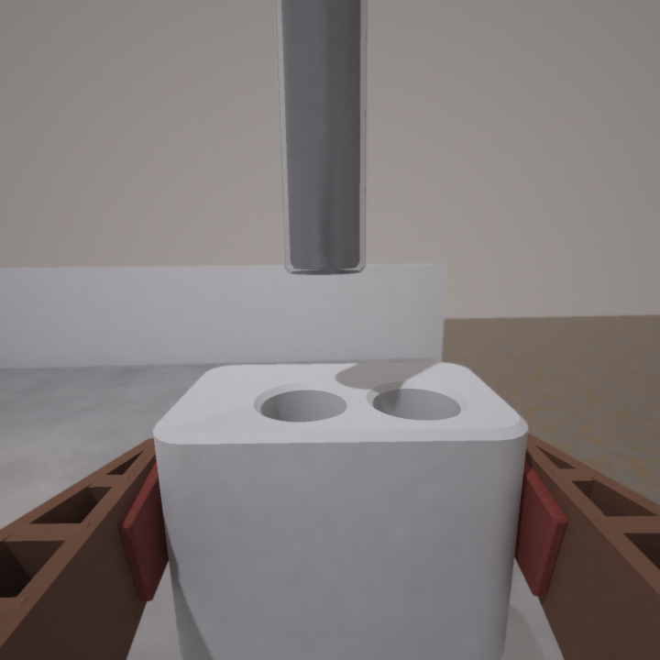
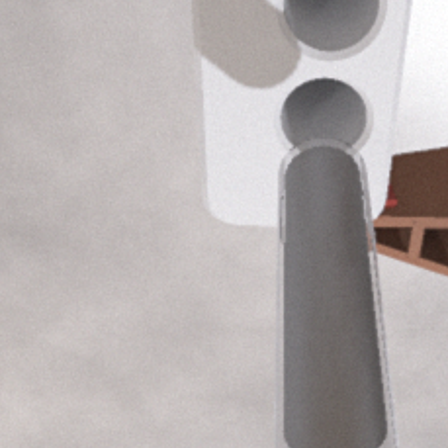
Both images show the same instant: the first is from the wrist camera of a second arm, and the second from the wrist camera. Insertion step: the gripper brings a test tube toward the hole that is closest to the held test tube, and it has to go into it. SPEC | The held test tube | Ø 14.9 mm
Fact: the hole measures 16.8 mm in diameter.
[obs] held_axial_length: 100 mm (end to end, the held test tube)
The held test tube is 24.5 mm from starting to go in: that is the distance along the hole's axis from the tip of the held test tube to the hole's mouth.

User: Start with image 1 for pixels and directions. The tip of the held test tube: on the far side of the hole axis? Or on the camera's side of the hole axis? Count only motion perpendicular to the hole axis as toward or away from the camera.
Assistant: far side

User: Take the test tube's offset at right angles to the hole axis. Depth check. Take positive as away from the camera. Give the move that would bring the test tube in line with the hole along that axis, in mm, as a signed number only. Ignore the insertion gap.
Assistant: -1.1

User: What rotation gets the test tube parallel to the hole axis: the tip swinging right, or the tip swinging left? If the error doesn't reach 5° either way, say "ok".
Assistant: ok

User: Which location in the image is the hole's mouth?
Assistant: [303, 399]

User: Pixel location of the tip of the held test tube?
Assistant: [325, 272]

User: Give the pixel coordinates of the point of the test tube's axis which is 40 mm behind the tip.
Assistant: [321, 22]

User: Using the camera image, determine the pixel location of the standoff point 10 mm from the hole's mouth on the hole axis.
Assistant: [302, 350]

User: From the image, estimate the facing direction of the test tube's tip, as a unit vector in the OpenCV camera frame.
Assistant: [0.01, 0.98, 0.22]

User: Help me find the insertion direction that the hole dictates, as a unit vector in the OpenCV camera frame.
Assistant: [0.01, 0.98, 0.22]

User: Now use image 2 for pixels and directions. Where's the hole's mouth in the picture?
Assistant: [323, 121]

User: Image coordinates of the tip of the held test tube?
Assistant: [322, 173]

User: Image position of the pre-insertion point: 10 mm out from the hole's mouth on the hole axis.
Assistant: [325, 150]

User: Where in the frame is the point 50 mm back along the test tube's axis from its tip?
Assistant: [333, 397]

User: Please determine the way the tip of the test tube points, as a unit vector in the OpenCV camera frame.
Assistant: [-0.02, -0.72, 0.69]

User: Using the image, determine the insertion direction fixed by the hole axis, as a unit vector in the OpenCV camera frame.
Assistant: [-0.02, -0.72, 0.69]

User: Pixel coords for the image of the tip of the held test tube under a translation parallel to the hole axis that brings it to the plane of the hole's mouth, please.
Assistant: [318, 99]

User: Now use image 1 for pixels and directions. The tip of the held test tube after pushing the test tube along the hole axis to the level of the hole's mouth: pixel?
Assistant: [327, 397]
